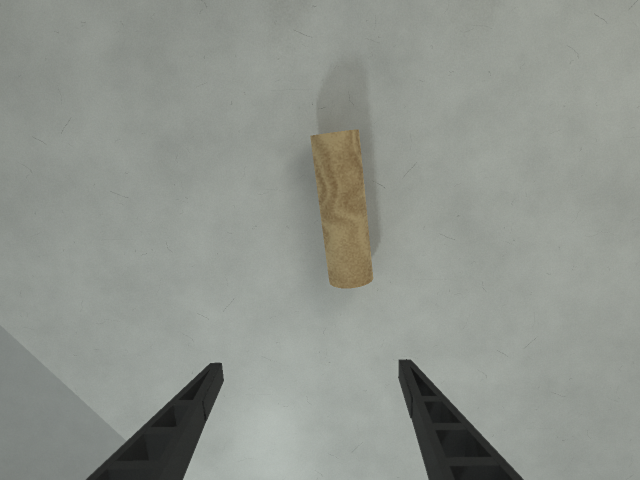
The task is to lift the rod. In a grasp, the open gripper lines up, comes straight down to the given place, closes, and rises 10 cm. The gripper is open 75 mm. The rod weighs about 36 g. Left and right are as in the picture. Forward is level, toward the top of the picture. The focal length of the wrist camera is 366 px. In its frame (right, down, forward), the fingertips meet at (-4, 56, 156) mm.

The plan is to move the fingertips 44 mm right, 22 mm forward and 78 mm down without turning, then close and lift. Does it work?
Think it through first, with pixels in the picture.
Open fingertips: (326, 264) and (449, 261)
Their height above the table: 24 mm
Way in: clear.
The fingers overlap it by 5 mm from their tips.
They meet a corner or a slope.
That's too steep for friction to hold.
Answer: No

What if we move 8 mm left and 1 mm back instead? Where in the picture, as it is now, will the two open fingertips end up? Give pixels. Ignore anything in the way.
(205, 373) and (380, 370)

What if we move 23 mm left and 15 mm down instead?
(182, 351) and (341, 348)

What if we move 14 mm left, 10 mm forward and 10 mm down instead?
(196, 337) and (363, 333)

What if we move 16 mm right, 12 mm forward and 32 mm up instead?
(240, 401) and (466, 397)
